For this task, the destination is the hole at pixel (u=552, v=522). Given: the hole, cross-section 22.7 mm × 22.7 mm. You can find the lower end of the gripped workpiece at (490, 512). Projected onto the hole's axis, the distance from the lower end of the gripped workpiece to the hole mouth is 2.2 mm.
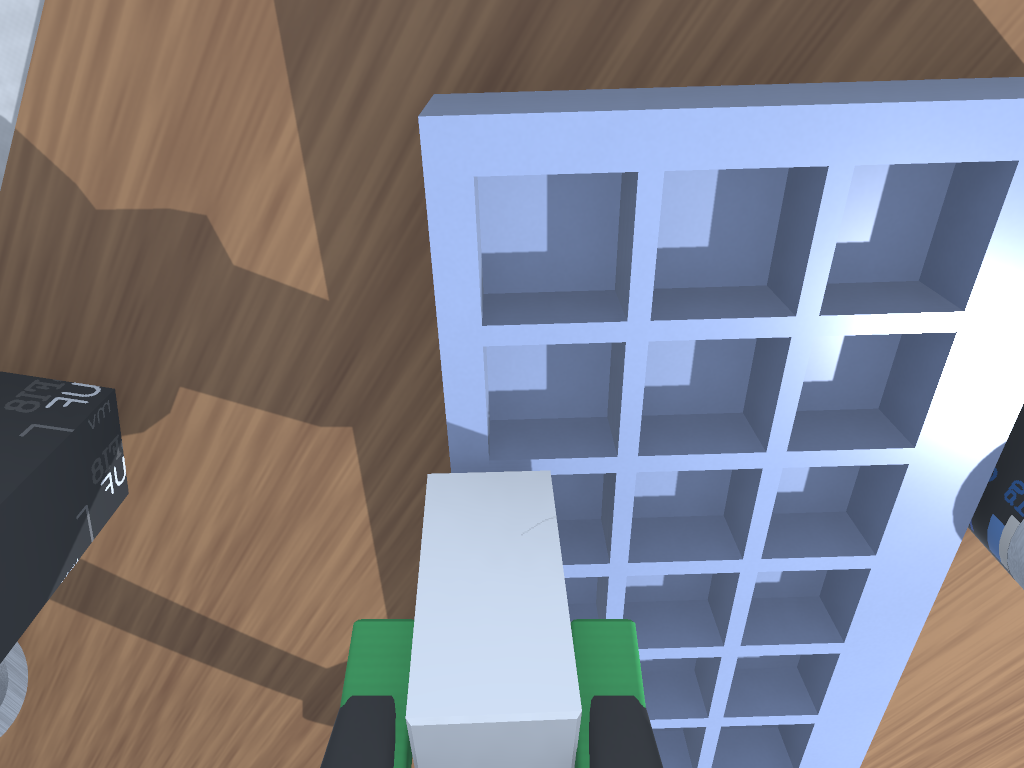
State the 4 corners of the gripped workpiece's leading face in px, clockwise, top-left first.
(431, 473), (546, 470), (542, 546), (438, 549)

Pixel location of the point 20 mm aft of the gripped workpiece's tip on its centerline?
(492, 607)

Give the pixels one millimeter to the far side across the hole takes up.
4.0

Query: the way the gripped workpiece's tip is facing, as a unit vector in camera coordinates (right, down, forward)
[-0.04, -0.58, 0.81]

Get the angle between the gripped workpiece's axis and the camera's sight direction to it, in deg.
47

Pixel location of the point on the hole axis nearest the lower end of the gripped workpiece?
(553, 530)

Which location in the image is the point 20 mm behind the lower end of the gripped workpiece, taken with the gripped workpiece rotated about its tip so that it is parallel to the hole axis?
(488, 599)

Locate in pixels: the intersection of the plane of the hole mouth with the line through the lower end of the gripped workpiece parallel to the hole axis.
(490, 504)

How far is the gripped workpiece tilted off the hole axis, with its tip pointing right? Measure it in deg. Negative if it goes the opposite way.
-1

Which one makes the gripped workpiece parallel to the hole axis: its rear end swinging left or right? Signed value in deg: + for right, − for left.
-1

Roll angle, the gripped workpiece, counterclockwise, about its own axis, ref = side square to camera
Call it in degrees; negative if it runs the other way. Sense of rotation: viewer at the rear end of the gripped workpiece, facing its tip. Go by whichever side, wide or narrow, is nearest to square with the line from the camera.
0

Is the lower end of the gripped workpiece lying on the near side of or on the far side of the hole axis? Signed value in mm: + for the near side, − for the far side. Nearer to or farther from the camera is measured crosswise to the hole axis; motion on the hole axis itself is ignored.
5.1

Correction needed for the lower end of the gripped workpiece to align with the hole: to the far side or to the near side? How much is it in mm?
5.1 mm to the far side

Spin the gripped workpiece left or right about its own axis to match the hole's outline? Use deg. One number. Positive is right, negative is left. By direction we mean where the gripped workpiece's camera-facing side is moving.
-1

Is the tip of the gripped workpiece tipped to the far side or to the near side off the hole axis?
Near side

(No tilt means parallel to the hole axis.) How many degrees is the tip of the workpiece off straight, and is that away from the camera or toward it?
5°, toward the camera

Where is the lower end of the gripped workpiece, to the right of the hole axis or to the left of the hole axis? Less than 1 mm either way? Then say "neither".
Left
